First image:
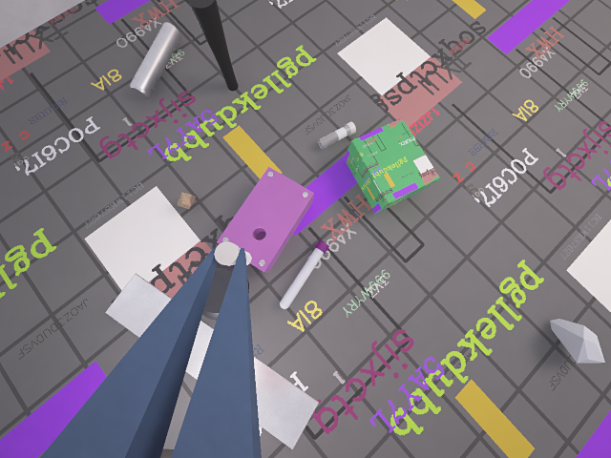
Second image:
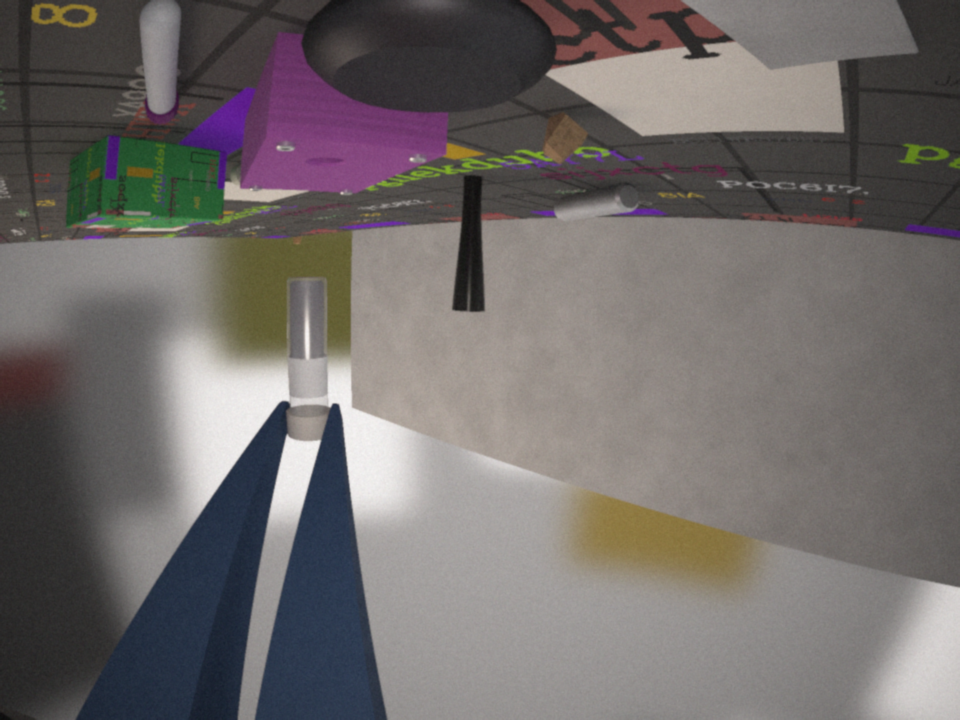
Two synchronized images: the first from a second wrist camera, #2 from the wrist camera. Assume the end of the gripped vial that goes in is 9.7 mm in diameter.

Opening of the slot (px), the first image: (259, 233)
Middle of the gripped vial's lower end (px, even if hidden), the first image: (244, 258)
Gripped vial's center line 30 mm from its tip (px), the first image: (231, 254)
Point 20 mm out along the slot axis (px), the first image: (254, 229)
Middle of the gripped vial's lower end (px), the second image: (307, 277)
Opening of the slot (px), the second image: (326, 162)
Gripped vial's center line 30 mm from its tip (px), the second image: (308, 401)
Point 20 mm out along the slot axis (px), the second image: (323, 231)
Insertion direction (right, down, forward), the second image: [0.03, -0.98, -0.18]
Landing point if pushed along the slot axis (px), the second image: (312, 142)
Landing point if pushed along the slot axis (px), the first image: (254, 261)

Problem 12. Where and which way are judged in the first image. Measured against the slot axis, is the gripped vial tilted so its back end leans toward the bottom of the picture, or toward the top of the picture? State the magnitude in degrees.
Up, 0.4 deg

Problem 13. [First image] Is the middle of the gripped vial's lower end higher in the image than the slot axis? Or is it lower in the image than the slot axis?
Lower

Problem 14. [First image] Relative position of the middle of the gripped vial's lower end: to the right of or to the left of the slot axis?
Left
